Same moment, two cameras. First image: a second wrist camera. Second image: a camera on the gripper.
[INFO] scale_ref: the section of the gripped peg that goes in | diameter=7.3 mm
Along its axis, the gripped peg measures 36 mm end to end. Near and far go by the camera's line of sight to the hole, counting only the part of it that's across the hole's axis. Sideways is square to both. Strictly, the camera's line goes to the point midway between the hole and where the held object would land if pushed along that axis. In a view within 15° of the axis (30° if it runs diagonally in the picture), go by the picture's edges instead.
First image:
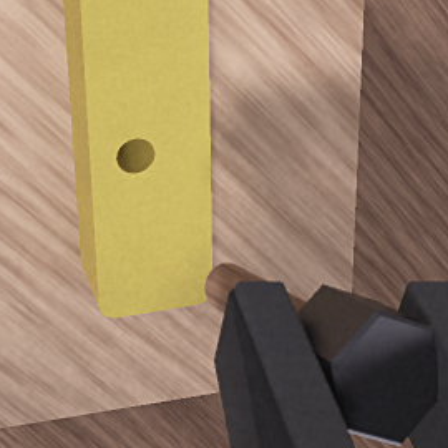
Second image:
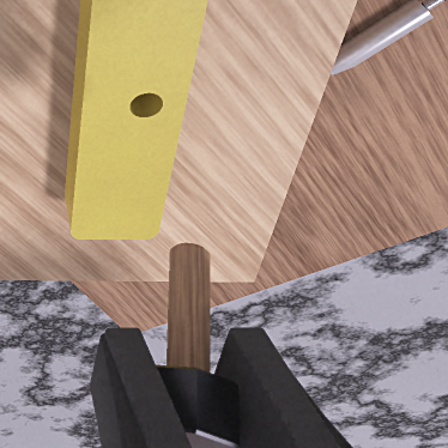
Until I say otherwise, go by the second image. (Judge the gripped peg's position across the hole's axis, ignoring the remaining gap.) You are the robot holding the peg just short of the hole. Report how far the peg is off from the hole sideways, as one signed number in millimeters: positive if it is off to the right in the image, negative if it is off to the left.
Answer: -0.9 mm
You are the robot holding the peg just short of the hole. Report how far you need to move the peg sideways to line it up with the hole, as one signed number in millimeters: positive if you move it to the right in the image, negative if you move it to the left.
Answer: +0.9 mm
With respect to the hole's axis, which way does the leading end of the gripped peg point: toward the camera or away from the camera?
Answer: toward
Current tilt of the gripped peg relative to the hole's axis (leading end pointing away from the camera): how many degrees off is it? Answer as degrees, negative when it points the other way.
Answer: -13
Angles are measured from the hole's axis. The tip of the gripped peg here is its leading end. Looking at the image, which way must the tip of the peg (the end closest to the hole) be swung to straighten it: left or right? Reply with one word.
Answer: left
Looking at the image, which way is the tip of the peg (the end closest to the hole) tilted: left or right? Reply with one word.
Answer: right
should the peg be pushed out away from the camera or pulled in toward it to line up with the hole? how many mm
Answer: pulled in toward the camera, 1.8 mm
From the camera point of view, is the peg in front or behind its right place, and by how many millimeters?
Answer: Behind, 1.8 mm
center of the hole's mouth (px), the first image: (135,156)
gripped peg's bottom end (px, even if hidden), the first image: (222,284)
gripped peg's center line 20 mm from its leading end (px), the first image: (305,331)
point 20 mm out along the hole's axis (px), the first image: (170,212)
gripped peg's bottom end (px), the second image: (189,248)
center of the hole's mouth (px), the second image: (146,105)
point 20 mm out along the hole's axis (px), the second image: (165,161)
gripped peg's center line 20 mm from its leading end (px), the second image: (188,349)
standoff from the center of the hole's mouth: 42.8 mm
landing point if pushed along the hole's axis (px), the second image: (144,111)
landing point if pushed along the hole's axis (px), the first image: (136,147)
